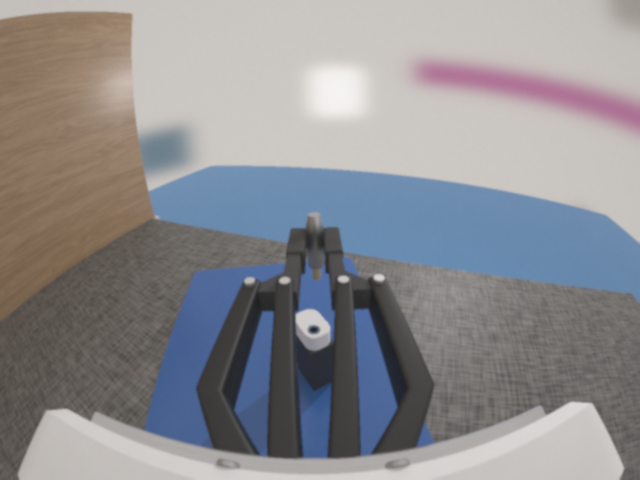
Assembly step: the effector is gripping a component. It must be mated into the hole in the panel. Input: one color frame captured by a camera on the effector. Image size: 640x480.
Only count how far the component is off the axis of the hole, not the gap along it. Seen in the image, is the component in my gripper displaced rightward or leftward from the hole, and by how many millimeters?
Rightward, 4 mm
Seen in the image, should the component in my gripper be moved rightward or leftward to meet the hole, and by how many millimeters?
Leftward, 4 mm
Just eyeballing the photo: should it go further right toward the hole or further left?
It should go further left.
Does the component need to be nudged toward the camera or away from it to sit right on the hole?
Toward it
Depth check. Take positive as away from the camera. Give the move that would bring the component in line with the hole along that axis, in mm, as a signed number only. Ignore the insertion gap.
-8
